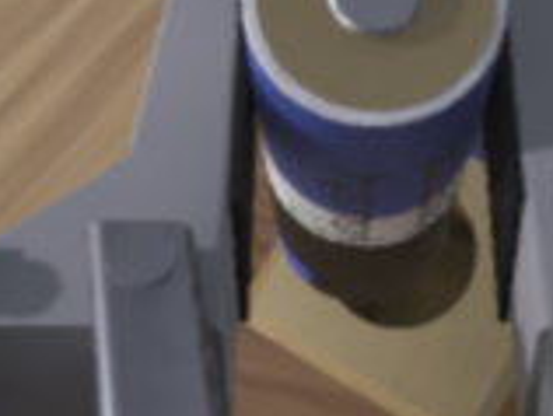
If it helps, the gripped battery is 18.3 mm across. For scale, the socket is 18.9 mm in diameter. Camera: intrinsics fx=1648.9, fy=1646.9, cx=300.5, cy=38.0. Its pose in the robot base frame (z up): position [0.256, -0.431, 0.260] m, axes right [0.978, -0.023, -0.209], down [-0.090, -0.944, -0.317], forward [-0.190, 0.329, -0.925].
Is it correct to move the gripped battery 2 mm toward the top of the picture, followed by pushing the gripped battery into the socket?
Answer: Not yet. Tilt the gripped battery's back end 10.8 degrees to the left, pivoting on its tip. Then make that move, and slide it straight in.

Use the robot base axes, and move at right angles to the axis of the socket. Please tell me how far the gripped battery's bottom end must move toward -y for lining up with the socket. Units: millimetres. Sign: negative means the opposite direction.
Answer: -2

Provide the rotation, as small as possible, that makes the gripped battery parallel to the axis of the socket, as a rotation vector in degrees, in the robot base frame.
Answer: [1, -11, 0]

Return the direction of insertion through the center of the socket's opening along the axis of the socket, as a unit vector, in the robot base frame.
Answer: [0.00, 0.00, -1.00]
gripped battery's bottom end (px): (362, 218)
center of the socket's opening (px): (399, 251)
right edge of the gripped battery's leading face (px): (448, 218)
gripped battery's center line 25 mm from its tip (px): (365, 154)
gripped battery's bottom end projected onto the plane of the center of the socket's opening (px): (399, 264)
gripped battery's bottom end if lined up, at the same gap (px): (361, 202)
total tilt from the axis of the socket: 10.9 degrees
